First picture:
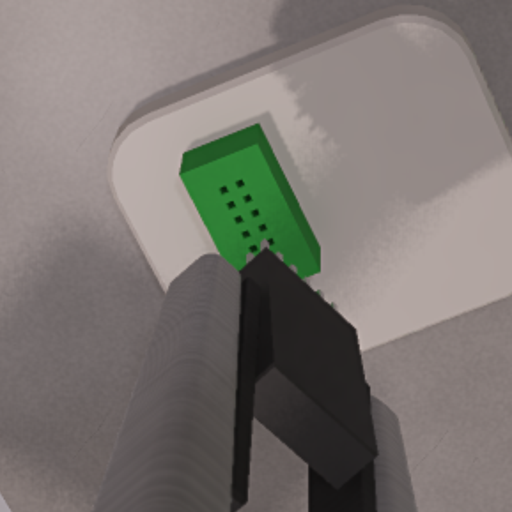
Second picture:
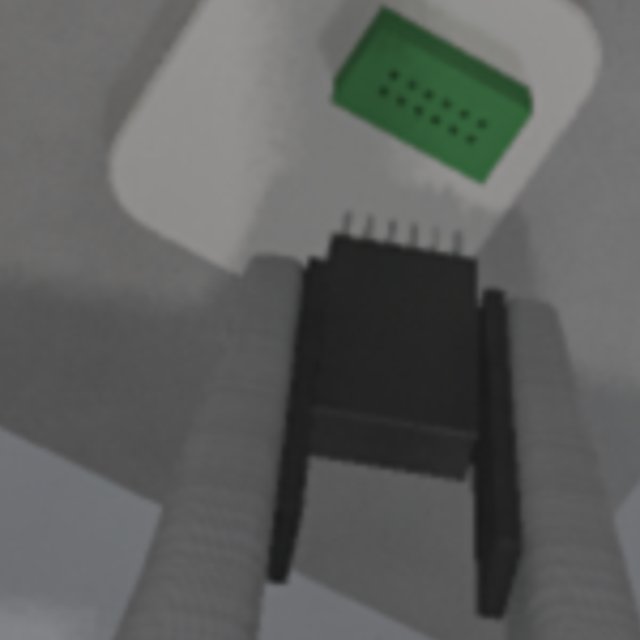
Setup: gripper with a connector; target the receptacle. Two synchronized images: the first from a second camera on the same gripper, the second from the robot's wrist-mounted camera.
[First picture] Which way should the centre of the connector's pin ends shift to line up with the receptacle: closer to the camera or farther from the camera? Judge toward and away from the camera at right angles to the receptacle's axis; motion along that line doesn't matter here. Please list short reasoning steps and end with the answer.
The first picture: tip at x=291, y=280, receptacle at x=250, y=224
The second picture: tip at x=401, y=233, receptacle at x=432, y=108
Let g be the gap along the axis, d the offset away from the first picture's camera, and s the offset to the right in the first picture
s ≈ 5.9 mm
In the first picture it looks 6.7 mm out along the axis: 0.49 g + 0.87 d - 0.02 s = 6.7
In the second picture it looks 14.0 mm out along the axis: 0.46 g - 0.76 d + 0.46 s = 14.0
Solving: g = 19.4 mm, d = -3.1 mm
Answer: farther

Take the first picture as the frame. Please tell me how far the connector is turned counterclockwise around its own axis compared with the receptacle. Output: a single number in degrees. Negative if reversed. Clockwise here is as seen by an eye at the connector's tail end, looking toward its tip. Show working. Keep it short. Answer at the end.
Across its tip, its midline runs from x=282, y=288 to x=301, y=272
Matched to the receptacle, that would run from x=280, y=285 to x=303, y=275
So it's rolled about 20° counterclockwise
Answer: +20

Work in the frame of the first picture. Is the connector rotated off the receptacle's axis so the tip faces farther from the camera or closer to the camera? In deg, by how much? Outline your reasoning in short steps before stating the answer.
Tip at x=291, y=280
30 mm back along its center line: x=304, y=411
If it were straight, that would be at x=287, y=426
The difference has a component of 14.9 px closer to the camera
At about 7.79 px/mm, that's 14.9 / 7.79 = 1.9 mm
Its tail end leans asin(1.9 / 30) = 4° that way, so its tip points farther from the camera
Answer: farther, 4°

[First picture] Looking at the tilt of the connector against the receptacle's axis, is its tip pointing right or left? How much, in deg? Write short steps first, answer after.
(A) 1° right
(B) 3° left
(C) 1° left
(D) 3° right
Tip at x=291, y=280
30 mm back along its center line: x=304, y=411
If it were straight, that would be at x=287, y=426
The difference has a component of 16.4 px right
At about 9.17 px/mm, that's 16.4 / 9.17 = 1.8 mm
Its tail end leans asin(1.8 / 30) = 3° that way, so its tip points left
Answer: B
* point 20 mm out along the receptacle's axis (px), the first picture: x=244, y=301
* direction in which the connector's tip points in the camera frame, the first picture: [-0.08, -0.25, 0.97]
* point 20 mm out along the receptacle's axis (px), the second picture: x=432, y=191
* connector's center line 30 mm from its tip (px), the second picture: x=390, y=421
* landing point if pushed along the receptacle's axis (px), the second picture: x=404, y=149
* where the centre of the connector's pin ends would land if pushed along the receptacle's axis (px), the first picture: x=293, y=207
